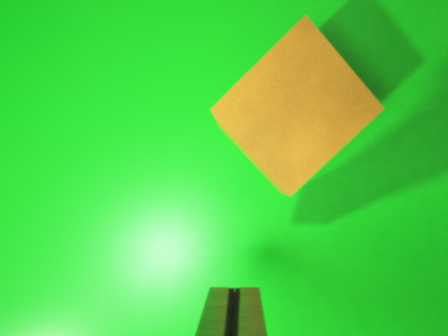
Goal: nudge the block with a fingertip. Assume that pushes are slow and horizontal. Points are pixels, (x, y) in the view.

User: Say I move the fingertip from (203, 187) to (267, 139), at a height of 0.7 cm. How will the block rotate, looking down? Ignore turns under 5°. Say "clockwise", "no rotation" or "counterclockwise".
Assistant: no rotation

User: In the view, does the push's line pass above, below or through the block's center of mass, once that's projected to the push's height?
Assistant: Through it

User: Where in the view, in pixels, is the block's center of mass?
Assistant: (291, 118)

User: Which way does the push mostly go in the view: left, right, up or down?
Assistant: right
